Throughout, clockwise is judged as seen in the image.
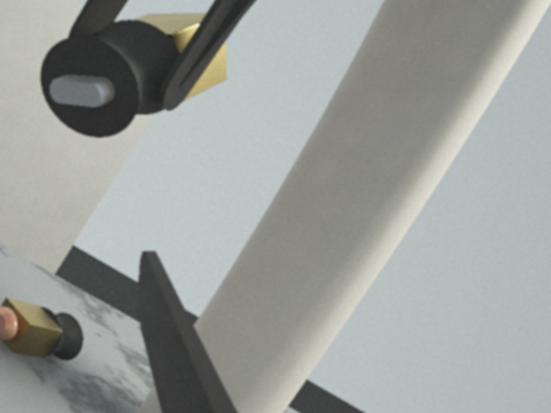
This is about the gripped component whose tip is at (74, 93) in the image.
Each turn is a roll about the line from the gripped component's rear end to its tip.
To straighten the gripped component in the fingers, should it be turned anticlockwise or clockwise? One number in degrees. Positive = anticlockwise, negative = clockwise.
-23
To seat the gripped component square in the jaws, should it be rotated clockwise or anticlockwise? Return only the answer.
Clockwise
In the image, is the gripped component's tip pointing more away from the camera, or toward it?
Toward
